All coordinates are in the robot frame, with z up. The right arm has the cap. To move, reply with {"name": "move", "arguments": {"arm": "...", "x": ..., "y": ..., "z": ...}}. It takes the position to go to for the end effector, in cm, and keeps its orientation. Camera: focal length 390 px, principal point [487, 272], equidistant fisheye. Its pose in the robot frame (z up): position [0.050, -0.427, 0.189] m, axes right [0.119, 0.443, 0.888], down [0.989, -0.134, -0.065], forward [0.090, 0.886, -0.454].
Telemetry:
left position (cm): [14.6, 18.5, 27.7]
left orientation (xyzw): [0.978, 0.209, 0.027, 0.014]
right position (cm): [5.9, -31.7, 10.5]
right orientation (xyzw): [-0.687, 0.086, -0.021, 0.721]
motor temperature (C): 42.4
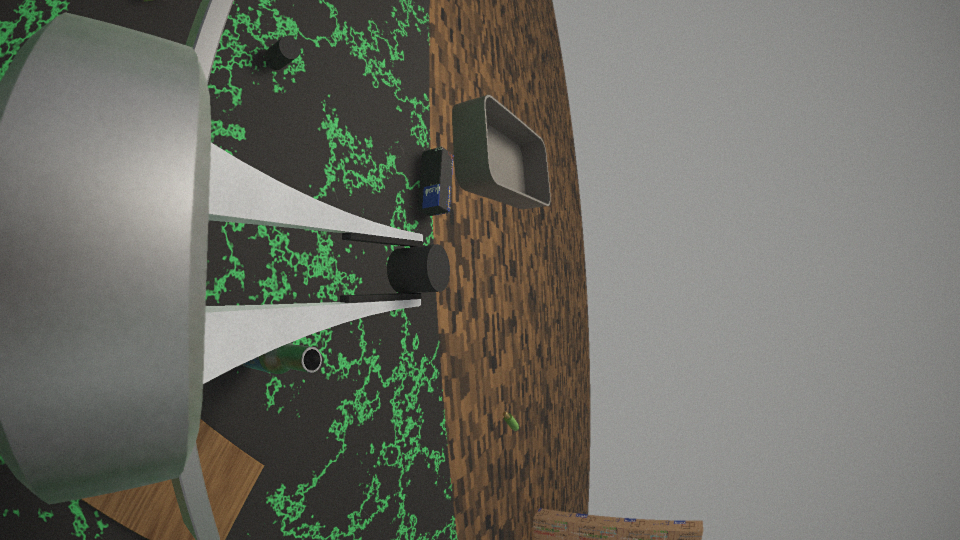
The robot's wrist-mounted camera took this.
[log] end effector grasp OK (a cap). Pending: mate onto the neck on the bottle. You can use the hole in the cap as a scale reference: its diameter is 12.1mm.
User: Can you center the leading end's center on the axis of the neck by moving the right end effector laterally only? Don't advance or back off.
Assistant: {"name": "move", "arguments": {"arm": "right", "x": 9.0, "y": -33.2, "z": 10.5}}

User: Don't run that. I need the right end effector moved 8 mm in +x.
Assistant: {"name": "move", "arguments": {"arm": "right", "x": 6.7, "y": -31.7, "z": 10.5}}
